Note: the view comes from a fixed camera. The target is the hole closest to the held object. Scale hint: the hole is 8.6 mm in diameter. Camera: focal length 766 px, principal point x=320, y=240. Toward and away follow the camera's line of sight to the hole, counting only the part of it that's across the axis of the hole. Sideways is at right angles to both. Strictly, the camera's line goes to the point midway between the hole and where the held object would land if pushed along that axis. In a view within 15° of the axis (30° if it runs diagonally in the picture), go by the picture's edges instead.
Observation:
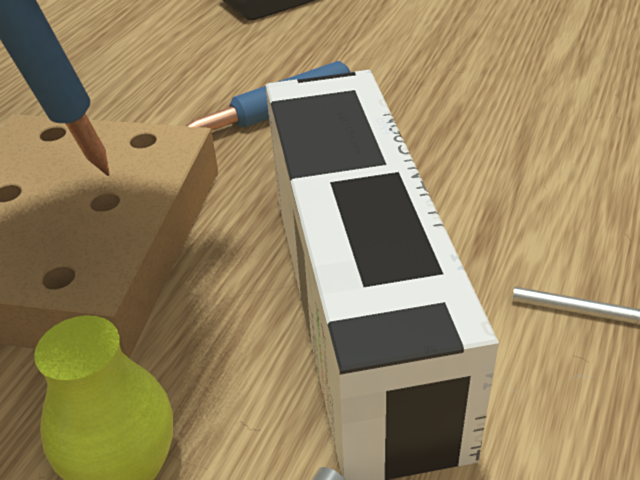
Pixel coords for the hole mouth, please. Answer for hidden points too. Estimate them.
x=104, y=201

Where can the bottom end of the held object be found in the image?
x=108, y=175

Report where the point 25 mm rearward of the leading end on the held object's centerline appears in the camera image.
x=70, y=110

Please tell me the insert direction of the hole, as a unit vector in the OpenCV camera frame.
[0.05, 0.74, 0.67]

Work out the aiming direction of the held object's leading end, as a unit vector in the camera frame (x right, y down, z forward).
[0.19, 0.62, 0.76]

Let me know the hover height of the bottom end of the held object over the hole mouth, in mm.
8.6

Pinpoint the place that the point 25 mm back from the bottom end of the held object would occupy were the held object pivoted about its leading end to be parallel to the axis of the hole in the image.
x=86, y=100

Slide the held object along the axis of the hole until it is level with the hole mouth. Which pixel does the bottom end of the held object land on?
x=114, y=198

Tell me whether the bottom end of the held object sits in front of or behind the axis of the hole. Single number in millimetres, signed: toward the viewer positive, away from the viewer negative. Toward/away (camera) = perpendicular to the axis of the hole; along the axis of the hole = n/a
-0.4

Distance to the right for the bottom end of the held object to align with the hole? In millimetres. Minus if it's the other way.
-3.0

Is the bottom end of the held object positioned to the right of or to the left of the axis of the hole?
Right

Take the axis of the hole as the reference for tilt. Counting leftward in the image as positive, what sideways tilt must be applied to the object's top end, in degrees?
-11°

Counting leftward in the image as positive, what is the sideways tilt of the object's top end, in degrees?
11°

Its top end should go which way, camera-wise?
Away from the camera.
